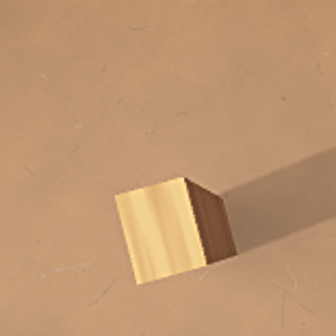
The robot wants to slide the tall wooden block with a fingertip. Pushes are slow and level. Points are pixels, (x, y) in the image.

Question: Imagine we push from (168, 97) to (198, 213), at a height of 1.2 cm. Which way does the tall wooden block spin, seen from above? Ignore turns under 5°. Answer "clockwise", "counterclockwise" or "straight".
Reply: straight
